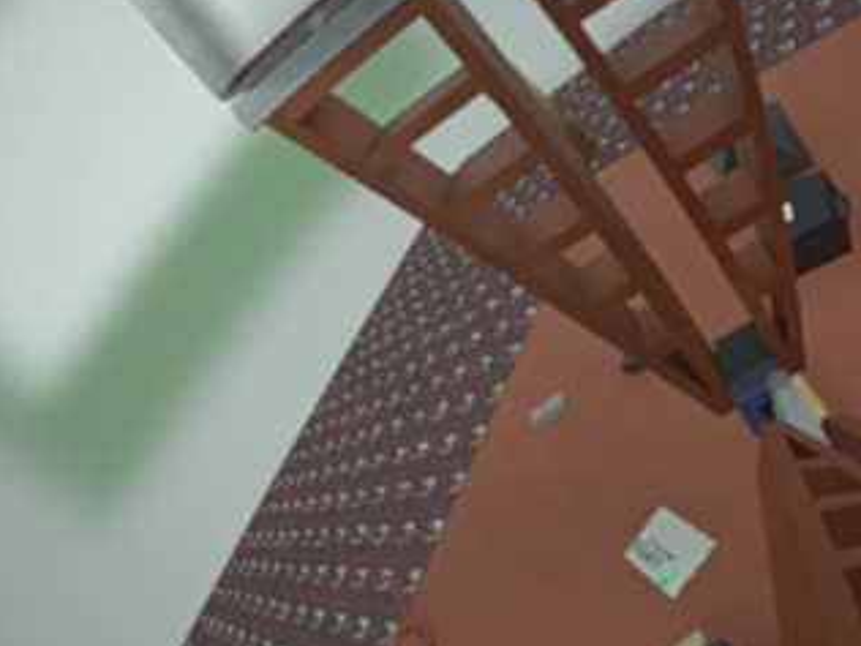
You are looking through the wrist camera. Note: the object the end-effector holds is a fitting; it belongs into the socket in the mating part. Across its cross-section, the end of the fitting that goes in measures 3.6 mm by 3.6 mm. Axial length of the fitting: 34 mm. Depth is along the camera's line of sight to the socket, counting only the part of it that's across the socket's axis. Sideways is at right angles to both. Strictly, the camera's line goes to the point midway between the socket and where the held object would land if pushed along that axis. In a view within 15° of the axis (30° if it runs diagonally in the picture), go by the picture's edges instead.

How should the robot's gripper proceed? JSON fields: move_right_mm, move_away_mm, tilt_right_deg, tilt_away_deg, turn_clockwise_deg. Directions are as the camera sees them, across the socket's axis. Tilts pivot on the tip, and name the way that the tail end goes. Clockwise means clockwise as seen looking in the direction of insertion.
{"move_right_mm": -3.9, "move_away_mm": 7.0, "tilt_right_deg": 0, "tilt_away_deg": -12, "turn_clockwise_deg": -23}
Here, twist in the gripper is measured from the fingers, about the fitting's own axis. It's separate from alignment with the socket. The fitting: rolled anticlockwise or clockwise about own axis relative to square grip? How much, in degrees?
Unclear from this view: probably between 25° clockwise and 21° anticlockwise. A closer look or another angle would help.
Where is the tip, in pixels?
(776, 376)
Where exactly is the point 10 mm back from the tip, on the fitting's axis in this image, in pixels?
(793, 415)
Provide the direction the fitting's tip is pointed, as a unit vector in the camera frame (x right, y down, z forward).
[-0.01, -0.63, 0.78]
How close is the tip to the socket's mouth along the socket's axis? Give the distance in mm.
0.6 mm
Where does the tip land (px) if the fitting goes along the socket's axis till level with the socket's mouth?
(776, 375)
